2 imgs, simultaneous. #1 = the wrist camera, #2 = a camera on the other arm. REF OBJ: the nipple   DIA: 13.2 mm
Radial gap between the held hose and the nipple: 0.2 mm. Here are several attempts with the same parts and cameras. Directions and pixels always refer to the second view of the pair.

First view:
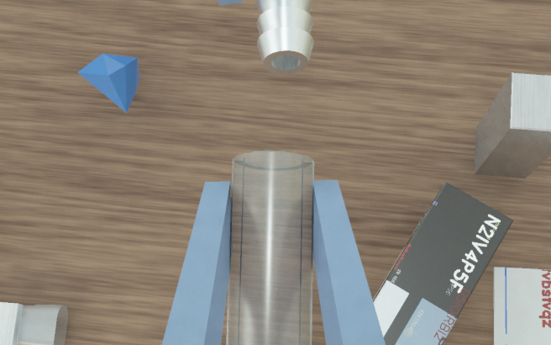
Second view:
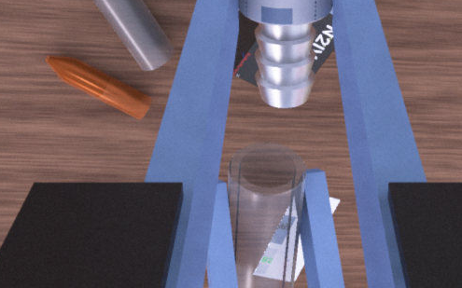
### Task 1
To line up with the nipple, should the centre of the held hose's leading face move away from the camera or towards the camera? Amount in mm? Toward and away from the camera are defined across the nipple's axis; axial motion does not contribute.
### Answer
Towards, 4.6 mm

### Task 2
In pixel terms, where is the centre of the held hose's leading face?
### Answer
(267, 167)

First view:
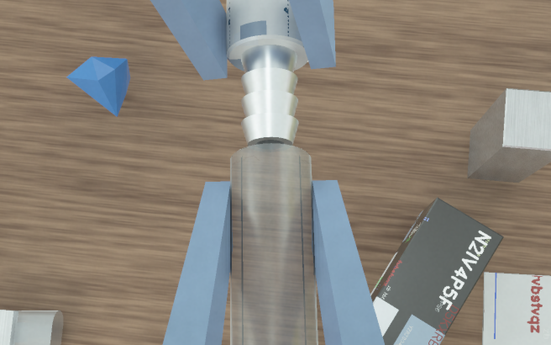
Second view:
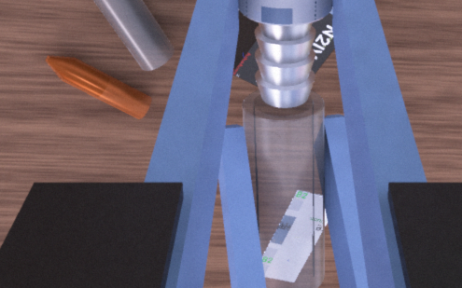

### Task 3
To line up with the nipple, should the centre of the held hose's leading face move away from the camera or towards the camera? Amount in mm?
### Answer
Towards, 2.1 mm

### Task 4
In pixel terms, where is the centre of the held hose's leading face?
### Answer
(283, 102)

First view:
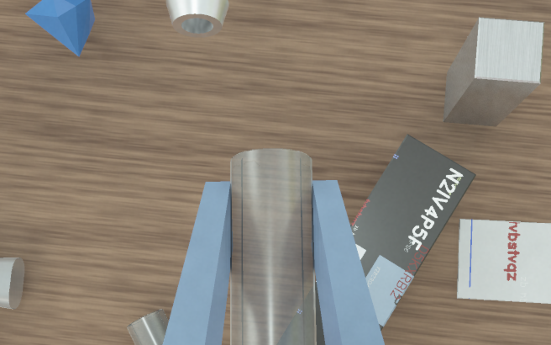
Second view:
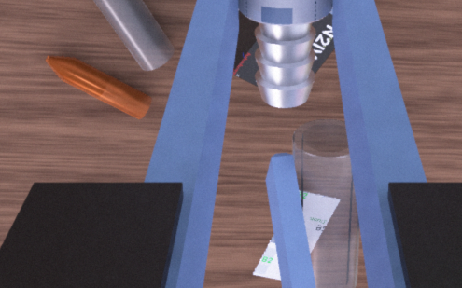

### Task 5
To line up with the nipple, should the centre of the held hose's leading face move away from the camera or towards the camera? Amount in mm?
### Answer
Towards, 21.0 mm

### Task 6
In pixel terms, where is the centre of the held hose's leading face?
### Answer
(328, 137)
